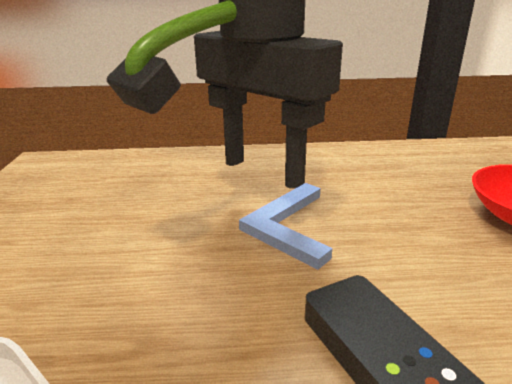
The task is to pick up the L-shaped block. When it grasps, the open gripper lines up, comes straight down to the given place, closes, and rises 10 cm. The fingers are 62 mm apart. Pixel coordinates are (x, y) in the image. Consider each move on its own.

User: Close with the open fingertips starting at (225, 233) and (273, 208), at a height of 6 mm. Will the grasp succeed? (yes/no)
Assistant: no

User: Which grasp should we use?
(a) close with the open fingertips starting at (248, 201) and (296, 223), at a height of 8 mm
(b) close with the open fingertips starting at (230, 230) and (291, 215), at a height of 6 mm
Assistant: (a)

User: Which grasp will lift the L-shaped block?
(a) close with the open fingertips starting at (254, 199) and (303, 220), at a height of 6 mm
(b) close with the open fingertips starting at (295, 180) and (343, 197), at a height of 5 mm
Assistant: (a)

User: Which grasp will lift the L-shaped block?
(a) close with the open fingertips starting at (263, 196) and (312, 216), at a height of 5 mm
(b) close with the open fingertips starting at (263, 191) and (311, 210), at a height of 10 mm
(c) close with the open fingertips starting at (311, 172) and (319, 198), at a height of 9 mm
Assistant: (a)
